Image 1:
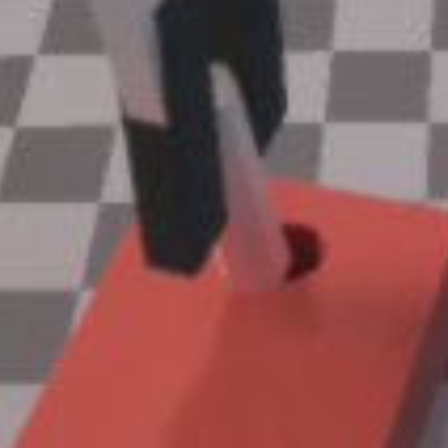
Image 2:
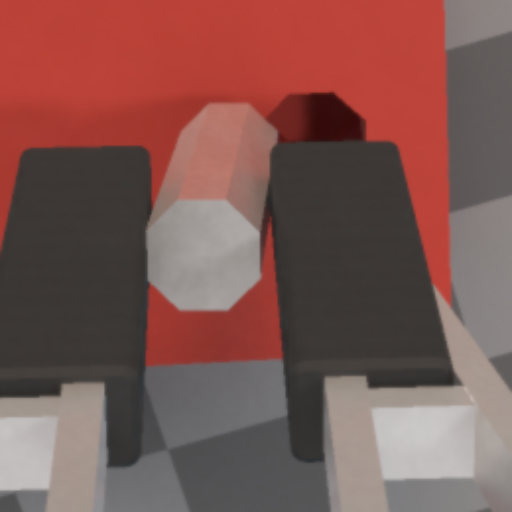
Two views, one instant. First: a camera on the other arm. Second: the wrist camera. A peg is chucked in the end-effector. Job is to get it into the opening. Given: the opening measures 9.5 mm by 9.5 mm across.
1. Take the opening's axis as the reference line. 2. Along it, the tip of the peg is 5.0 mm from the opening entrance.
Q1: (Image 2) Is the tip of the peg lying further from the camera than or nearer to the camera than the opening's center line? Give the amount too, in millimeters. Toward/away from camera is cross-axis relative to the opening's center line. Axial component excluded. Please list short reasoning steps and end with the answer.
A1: Image 2: leading end at (229, 150), opening at (312, 144)
Image 1: leading end at (256, 265), opening at (289, 251)
Let g be the gap along the axis, d the offset away from image 2's camera, and s the offset to the right in image 2
s ≈ -7.3 mm
In image 2 it looks -0.2 mm out along the axis: 0.33 g + 0.94 d + 0.05 s = -0.2
In image 1 it looks -1.2 mm out along the axis: 0.67 g - 0.31 d + 0.68 s = -1.2
Solving: g = 4.9 mm, d = -1.5 mm
Answer: 1.5 mm nearer

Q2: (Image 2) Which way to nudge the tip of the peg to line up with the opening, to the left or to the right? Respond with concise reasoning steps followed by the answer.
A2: Leading end at (229, 150), opening at (312, 144)
Gap along the axis ≈ 5.0 mm
Pushed straight in, it lands at (229, 132)
Its miss has a component of 82.7 px to the left
Scale that way ≈ 11.3 px/mm
Offset = 82.7 / 11.3 = 7.3 mm
Answer: Right

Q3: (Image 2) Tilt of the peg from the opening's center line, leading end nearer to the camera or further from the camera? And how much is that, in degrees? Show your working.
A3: Leading end at (229, 150)
30 mm back along its center line: (204, 247)
If it were straight, that would be at (228, 285)
The difference has a component of 37.9 px nearer to the camera
At about 12.74 px/mm, that's 37.9 / 12.74 = 3.0 mm
Its tail end leans asin(3.0 / 30) = 6° that way, so its leading end points further from the camera
Answer: 6° further
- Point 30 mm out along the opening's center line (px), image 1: (267, 84)
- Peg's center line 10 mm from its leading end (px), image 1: (239, 213)
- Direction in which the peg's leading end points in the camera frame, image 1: [0.17, 0.78, 0.60]
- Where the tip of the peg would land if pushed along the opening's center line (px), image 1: (260, 291)

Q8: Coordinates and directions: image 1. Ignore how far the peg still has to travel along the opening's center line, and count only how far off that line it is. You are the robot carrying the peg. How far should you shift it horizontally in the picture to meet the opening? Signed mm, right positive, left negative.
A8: +4.5 mm

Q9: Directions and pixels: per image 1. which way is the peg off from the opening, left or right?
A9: left
